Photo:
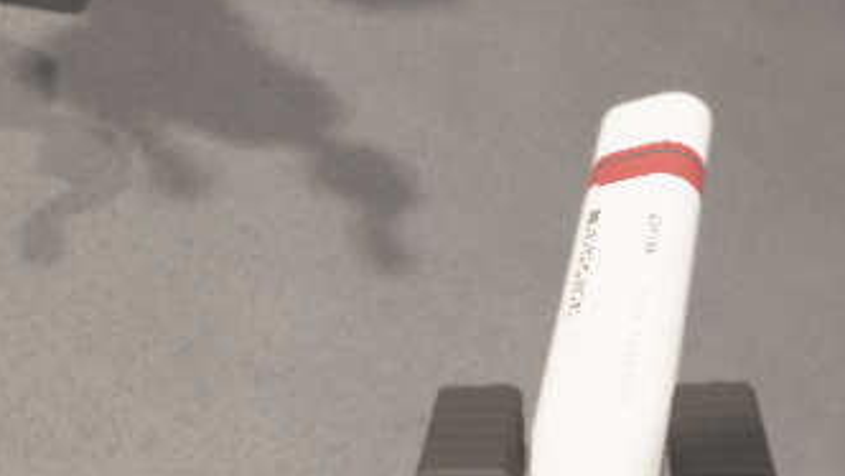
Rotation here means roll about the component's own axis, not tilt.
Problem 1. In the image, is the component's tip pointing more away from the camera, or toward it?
away

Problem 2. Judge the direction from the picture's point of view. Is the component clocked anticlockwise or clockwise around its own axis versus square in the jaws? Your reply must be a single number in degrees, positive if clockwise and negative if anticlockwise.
-23

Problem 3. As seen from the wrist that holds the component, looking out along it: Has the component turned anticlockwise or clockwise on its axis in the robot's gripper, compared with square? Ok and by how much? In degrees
anticlockwise, 23 deg
